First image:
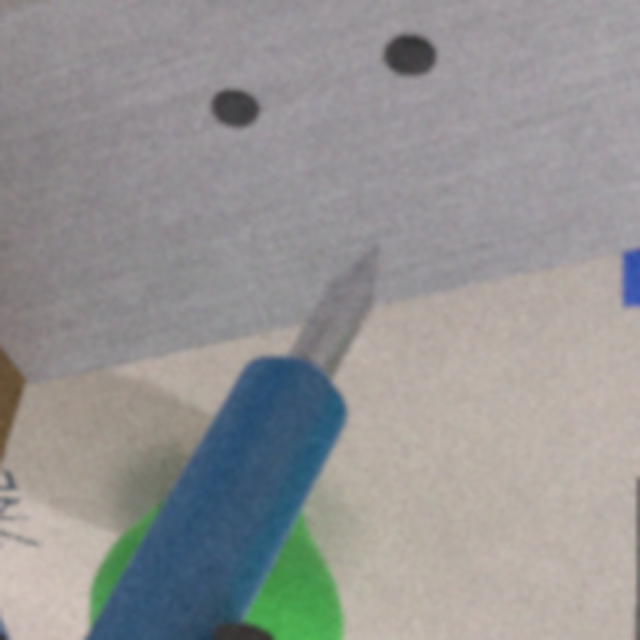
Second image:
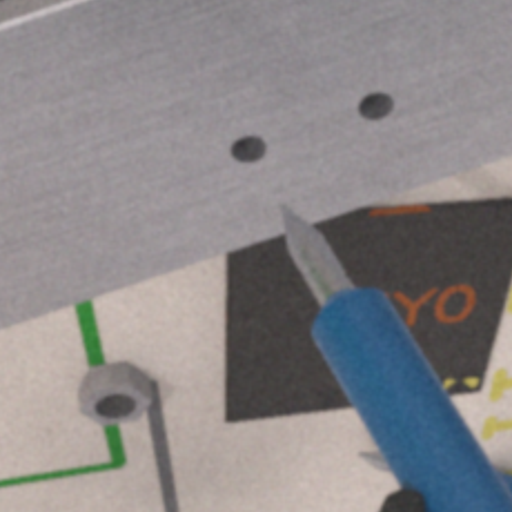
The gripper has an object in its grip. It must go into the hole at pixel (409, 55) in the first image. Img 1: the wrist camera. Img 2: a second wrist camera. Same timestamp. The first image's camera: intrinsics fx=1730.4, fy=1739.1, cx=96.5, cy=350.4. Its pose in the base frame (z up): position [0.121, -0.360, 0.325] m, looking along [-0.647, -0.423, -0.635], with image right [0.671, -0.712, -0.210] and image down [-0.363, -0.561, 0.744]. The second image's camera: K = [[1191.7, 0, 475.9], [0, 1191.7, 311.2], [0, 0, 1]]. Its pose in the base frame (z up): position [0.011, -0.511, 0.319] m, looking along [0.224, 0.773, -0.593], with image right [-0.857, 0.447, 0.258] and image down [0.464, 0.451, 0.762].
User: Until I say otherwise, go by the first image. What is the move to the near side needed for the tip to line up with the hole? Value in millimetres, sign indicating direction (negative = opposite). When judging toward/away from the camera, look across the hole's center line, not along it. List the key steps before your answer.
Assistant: The first image: tip at (376, 248), hole at (409, 55)
The second image: tip at (282, 205), hole at (248, 149)
Let g be the gap along the axis, d the offset away from the first image's camera, and s the offset to the right in the first image
s ≈ -0.3 mm
In the first image it looks 14.6 mm out along the axis: 0.63 g + 0.78 d = 14.6
In the second image it looks 6.5 mm out along the axis: 0.69 g - 0.69 d - 0.23 s = 6.5
Solving: g = 15.5 mm, d = 6.2 mm
Answer: 6.2
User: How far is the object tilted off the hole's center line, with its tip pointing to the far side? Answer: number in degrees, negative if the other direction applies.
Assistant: -1
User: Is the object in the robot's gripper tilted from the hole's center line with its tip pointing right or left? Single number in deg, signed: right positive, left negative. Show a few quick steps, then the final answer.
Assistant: Tip at (376, 248)
30 mm back along its center line: (213, 542)
If it were straight, that would be at (327, 571)
The difference has a component of 118.3 px left
At about 15.15 px/mm, that's 118.3 / 15.15 = 7.8 mm
Its tail end leans asin(7.8 / 30) = 15° that way, so its tip points right
Answer: 15
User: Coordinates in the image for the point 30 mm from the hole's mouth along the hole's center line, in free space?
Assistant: (368, 334)
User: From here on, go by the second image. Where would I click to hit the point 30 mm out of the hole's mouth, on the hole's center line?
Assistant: (291, 348)
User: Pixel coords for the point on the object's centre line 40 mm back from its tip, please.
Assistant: (465, 507)
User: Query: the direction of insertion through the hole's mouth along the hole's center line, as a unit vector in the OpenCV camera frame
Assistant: [-0.26, -0.76, 0.59]
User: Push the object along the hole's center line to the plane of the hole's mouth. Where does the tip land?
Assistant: (260, 109)
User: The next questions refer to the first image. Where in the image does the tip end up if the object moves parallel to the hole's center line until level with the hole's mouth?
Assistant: (396, 114)
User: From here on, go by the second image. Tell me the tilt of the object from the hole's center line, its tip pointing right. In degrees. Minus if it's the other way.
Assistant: -15
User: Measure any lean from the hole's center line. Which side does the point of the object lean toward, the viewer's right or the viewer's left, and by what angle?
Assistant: The viewer's left, 15°
